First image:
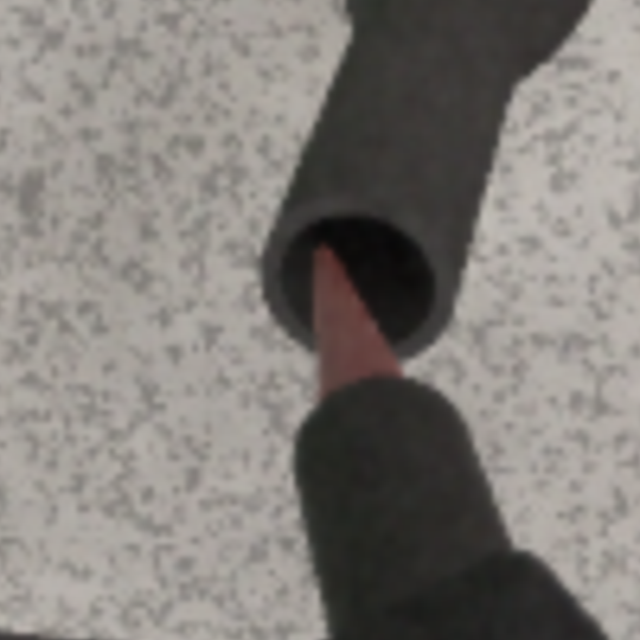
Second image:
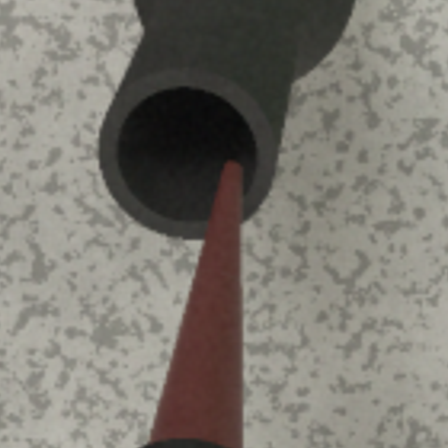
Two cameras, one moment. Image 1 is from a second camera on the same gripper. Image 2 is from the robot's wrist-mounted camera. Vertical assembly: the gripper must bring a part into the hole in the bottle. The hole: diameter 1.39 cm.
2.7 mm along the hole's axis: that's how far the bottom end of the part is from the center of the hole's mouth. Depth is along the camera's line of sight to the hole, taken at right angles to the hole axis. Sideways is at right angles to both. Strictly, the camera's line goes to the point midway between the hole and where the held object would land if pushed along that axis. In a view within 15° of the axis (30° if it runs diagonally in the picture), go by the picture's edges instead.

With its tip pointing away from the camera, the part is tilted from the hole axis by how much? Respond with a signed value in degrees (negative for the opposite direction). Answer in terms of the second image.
-18.9
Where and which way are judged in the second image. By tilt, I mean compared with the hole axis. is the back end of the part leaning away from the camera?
yes
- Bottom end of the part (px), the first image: (323, 256)
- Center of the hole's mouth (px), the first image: (357, 282)
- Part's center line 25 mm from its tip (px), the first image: (354, 365)
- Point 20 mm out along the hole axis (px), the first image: (315, 409)
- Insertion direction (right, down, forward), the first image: [0.00, -0.45, 0.89]
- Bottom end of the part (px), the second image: (232, 168)
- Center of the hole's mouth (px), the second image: (187, 155)
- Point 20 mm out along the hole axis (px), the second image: (164, 226)
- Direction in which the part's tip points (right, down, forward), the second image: [0.02, -0.73, 0.69]
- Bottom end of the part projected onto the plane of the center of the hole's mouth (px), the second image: (234, 159)
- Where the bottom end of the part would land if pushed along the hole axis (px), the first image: (328, 241)
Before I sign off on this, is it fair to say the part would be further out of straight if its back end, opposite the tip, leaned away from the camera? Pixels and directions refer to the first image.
No
